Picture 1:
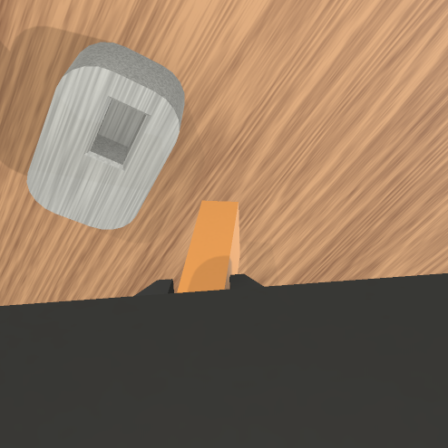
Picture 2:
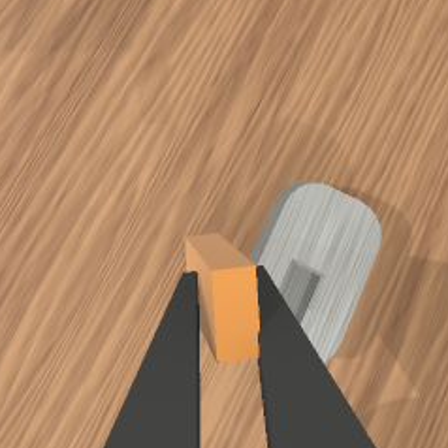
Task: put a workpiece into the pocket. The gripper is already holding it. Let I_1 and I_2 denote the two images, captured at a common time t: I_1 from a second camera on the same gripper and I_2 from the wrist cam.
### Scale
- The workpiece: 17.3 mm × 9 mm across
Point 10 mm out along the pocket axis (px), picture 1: [108, 155]

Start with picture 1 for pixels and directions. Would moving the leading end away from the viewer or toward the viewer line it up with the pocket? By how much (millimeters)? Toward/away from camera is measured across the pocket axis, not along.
Toward, 7 mm

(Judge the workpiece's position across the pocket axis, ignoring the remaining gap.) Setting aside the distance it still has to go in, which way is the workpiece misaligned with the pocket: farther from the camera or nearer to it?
Farther
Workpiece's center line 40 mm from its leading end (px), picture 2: [232, 308]
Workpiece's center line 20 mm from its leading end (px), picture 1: [210, 285]
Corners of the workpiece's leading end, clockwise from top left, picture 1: [201, 200], [238, 201], [239, 255], [206, 253]
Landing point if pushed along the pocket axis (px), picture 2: [199, 256]
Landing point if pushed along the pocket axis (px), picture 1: [223, 178]

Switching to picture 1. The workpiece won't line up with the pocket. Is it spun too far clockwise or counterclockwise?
It's spun 30° too far counterclockwise.
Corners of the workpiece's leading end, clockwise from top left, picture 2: [184, 236], [217, 233], [221, 300], [188, 304]
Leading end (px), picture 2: [203, 268]

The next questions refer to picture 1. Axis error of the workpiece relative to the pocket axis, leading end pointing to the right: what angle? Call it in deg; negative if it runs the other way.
6
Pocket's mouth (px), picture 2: [295, 298]
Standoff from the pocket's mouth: 22 mm
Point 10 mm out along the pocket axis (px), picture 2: [302, 306]
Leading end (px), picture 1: [221, 229]
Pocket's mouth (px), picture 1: [116, 135]
